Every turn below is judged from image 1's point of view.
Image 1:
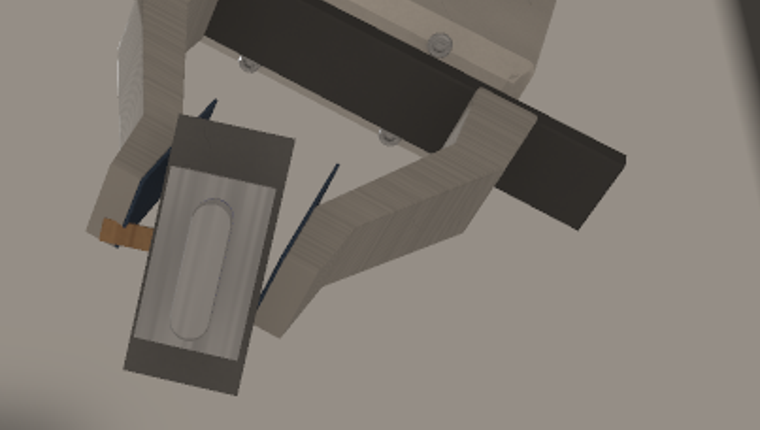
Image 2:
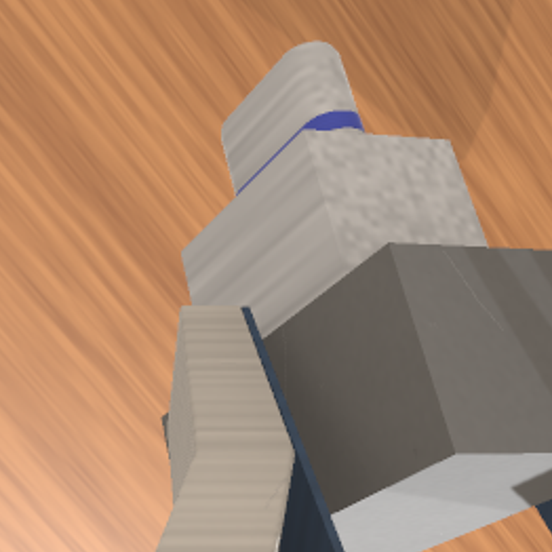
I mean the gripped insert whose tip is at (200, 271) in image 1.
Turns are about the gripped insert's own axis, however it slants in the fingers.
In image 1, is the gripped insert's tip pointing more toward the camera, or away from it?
Toward
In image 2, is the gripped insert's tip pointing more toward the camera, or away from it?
Away
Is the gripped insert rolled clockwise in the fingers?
No
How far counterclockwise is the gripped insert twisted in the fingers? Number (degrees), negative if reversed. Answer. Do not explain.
16
